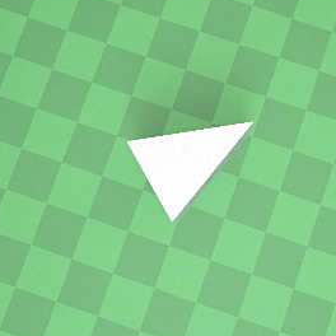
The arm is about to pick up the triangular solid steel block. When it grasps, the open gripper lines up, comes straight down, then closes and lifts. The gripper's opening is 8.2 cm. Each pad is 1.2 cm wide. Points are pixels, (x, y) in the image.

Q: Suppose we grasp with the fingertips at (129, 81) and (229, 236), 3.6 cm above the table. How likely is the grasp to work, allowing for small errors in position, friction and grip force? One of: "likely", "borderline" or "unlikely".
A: borderline
